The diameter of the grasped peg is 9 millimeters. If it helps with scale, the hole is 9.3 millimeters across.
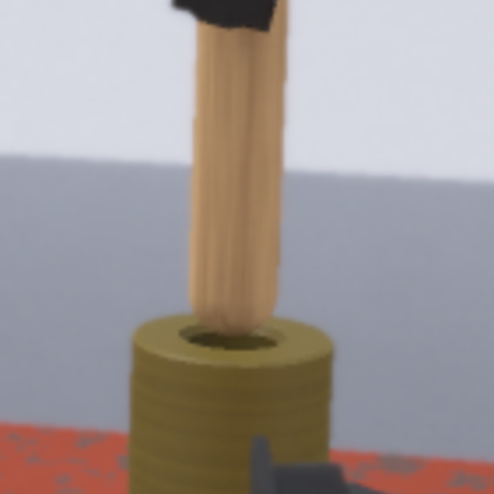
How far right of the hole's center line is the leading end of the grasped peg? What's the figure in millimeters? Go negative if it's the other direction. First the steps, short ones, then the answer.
Tip at (231, 334), hole at (232, 335)
Gap along the axis ≈ 0.2 mm
Pushed straight in, it lands at (231, 335)
Its miss has a component of 1.1 px left
Scale that way ≈ 9.99 px/mm
Offset = 1.1 / 9.99 = 0.1 mm
Answer: -0.1
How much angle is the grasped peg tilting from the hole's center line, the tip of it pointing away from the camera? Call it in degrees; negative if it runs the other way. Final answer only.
0
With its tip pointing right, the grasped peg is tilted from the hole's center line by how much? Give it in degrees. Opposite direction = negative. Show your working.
Tip at (231, 334)
30 mm back along its center line: (241, 39)
If it were straight, that would be at (242, 39)
The difference has a component of 0.7 px left
At about 10.23 px/mm, that's 0.7 / 10.23 = 0.1 mm
Its back end leans asin(0.1 / 30) = 0° that way
Answer: 0
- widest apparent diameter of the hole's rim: 92 px
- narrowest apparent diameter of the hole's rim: 23 px
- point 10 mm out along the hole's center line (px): (236, 239)
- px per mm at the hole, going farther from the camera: 2.5
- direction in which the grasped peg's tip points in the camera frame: [-0.01, 0.98, 0.19]
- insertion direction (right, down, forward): [-0.01, 0.98, 0.19]
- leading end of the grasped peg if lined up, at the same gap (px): (232, 334)
